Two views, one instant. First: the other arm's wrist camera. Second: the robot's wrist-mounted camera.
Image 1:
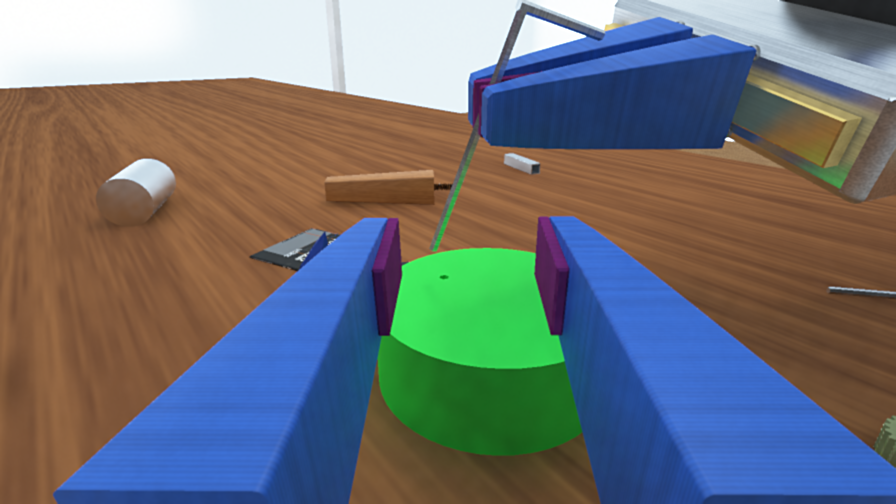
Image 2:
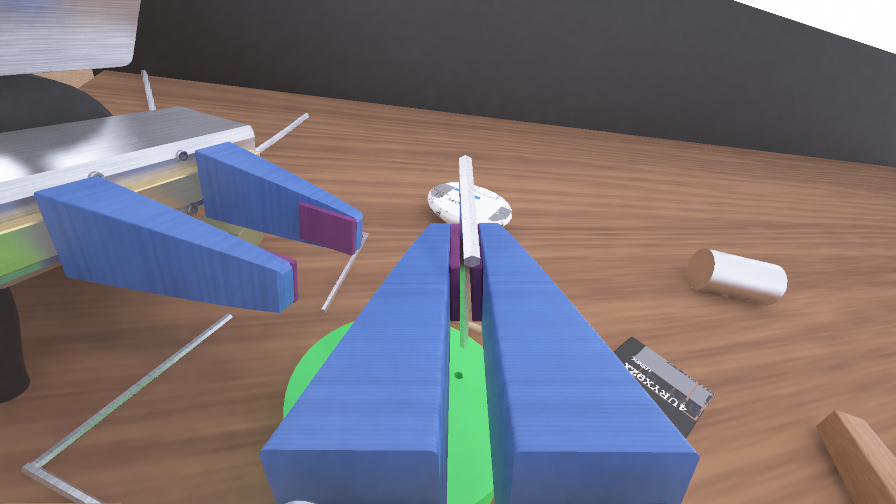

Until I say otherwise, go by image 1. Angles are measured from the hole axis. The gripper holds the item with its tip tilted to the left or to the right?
The tip is tilted to the left.
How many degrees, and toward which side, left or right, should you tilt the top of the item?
18 degrees, left
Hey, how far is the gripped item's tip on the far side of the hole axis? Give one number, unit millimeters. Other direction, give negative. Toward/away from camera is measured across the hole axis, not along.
-2
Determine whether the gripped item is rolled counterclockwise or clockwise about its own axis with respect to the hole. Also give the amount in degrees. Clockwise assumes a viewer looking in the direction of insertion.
counterclockwise, 1 degree
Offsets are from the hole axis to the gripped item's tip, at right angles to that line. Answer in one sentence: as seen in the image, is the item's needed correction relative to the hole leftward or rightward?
Its needed correction is rightward.
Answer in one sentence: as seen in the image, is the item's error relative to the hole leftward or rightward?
Its error is leftward.
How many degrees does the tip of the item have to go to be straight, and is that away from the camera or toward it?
8°, toward the camera
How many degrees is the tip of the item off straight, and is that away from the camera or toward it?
8°, away from the camera
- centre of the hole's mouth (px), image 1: (444, 277)
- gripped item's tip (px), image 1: (433, 249)
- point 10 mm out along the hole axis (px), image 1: (444, 253)
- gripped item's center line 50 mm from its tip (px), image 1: (481, 120)
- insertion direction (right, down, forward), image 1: [0.00, 0.92, 0.40]
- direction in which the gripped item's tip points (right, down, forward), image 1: [-0.32, 0.81, 0.49]
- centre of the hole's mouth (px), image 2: (458, 375)
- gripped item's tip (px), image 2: (463, 345)
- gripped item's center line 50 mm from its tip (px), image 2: (464, 261)
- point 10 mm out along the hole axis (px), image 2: (464, 358)
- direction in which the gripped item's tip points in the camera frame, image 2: [0.02, 0.67, 0.74]
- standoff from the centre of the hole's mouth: 12 mm
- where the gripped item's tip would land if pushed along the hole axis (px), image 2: (457, 366)
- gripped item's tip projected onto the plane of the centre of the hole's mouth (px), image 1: (433, 279)
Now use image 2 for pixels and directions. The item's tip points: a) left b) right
b
